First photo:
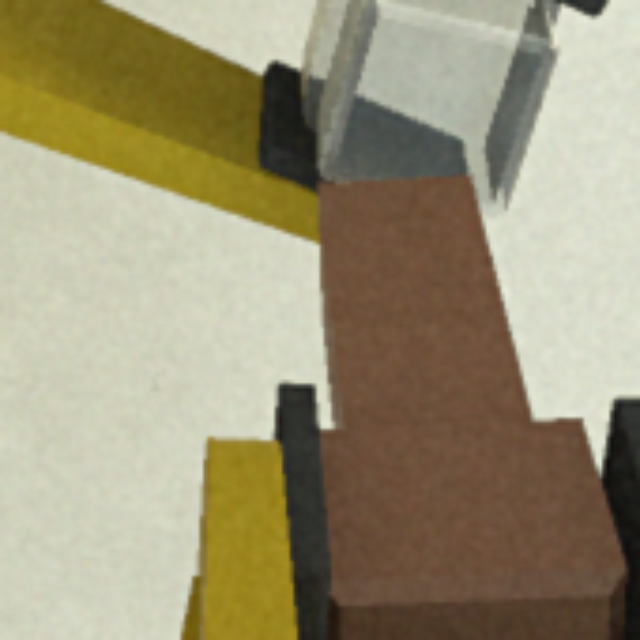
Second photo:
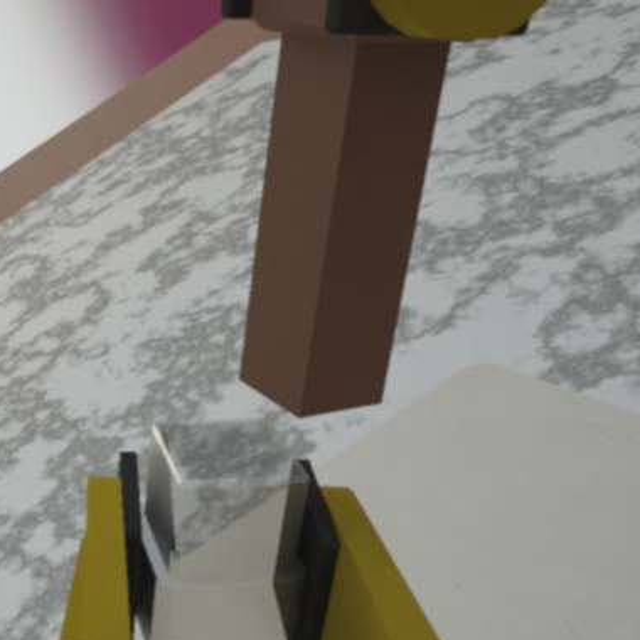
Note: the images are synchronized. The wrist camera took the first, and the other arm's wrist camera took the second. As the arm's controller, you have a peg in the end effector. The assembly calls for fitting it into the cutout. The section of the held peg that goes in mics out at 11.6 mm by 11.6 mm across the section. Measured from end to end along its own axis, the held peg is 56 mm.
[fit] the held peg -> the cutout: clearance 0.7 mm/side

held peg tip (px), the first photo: (395, 247)
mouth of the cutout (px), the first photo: (436, 112)
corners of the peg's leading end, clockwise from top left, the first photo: (317, 183), (471, 175), (470, 310), (321, 317)
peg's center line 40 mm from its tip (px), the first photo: (445, 540)
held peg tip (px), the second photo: (308, 391)
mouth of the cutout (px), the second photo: (227, 449)
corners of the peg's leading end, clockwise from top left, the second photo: (238, 379), (317, 367), (381, 403), (299, 418)
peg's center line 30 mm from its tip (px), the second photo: (350, 125)
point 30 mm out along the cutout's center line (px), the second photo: (259, 203)
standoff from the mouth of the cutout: 8.0 mm
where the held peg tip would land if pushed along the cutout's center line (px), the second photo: (298, 450)
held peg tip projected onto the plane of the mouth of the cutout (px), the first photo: (392, 205)
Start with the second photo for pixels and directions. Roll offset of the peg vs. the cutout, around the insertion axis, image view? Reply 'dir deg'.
ccw 16
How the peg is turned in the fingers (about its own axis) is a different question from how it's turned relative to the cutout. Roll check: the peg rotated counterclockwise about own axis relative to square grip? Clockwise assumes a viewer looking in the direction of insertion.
yes
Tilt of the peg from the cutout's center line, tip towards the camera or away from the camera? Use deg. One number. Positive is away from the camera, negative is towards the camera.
-3
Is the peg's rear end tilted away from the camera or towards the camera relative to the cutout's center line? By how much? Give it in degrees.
away, 3 degrees
